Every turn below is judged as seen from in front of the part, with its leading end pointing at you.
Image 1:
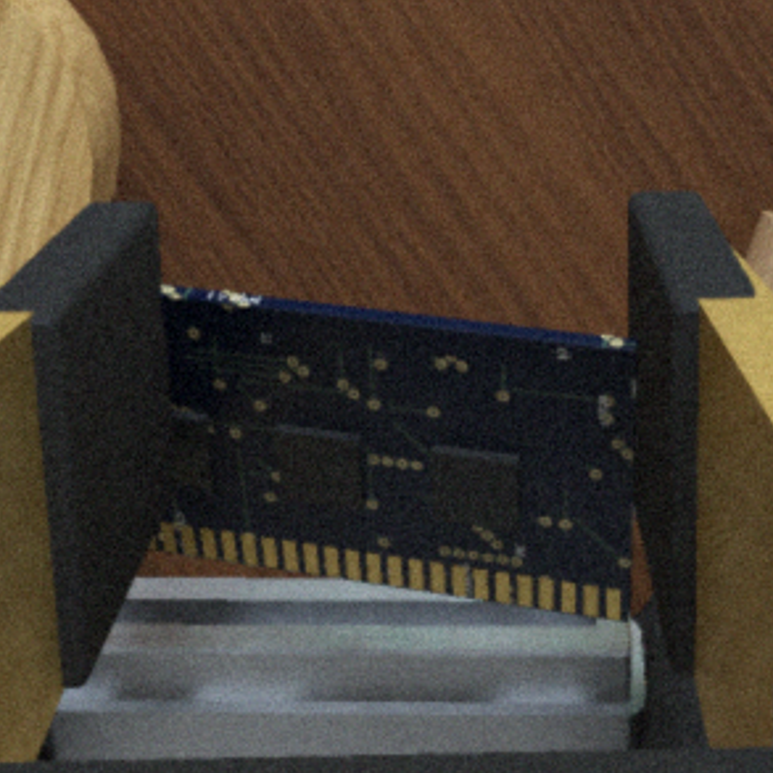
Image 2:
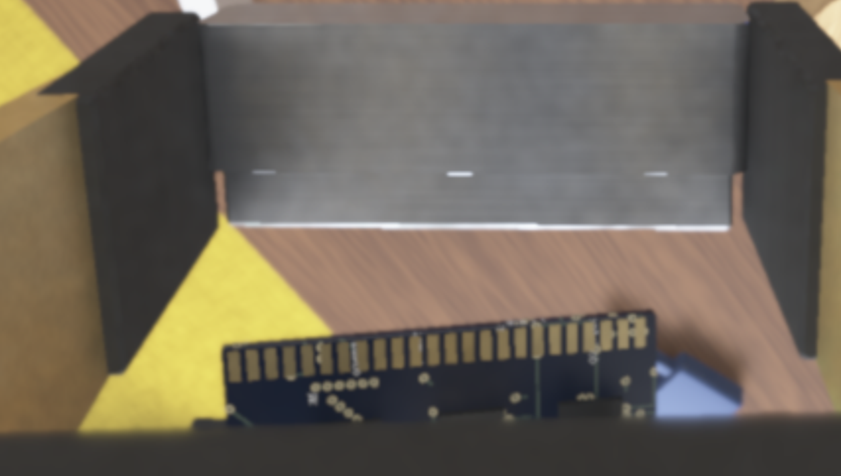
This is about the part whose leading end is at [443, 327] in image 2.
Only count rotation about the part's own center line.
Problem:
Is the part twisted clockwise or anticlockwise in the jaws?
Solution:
Anticlockwise
